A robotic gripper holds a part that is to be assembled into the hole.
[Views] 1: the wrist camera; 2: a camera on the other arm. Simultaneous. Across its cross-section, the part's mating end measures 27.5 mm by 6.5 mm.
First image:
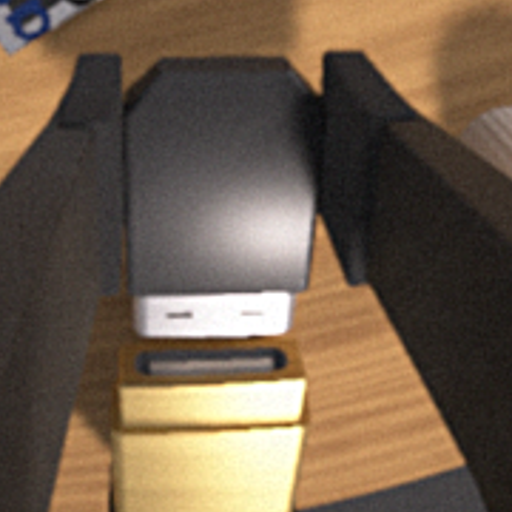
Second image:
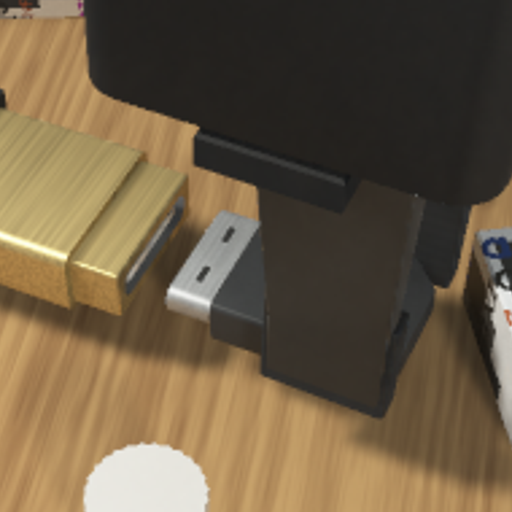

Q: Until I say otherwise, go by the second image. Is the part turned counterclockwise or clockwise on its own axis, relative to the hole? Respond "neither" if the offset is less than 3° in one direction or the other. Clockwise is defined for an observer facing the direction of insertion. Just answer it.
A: neither

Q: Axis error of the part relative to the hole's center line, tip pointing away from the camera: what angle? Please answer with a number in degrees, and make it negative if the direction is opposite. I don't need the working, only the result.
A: 0.2
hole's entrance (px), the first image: (211, 361)
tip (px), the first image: (213, 323)
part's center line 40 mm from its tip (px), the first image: (223, 118)
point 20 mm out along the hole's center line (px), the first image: (216, 276)
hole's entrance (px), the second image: (155, 244)
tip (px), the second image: (195, 258)
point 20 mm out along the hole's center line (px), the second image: (242, 273)
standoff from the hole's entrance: 9.3 mm
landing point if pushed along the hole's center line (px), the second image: (155, 245)
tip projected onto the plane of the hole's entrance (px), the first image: (211, 361)

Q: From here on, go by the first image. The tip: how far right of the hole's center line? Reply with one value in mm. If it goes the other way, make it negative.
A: 0.0
